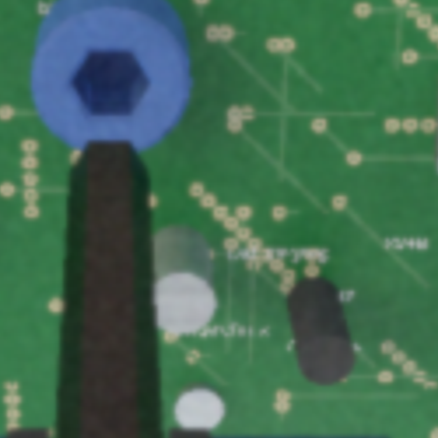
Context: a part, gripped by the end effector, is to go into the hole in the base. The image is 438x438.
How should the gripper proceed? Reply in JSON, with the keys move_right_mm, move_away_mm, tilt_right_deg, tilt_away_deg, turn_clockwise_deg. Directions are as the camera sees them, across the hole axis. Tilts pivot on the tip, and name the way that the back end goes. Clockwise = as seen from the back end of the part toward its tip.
{"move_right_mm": 0.0, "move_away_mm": 0.0, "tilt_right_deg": -1, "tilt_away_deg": 0, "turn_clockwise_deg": 0}
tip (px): (109, 169)
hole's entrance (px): (110, 85)
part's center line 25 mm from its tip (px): (109, 409)
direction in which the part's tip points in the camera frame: [0.00, -0.39, 0.92]
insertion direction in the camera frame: [0.01, -0.39, 0.92]
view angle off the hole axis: 21°
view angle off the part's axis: 24°
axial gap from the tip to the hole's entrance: 13.2 mm
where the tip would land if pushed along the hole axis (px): (110, 85)
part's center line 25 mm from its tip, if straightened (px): (103, 408)
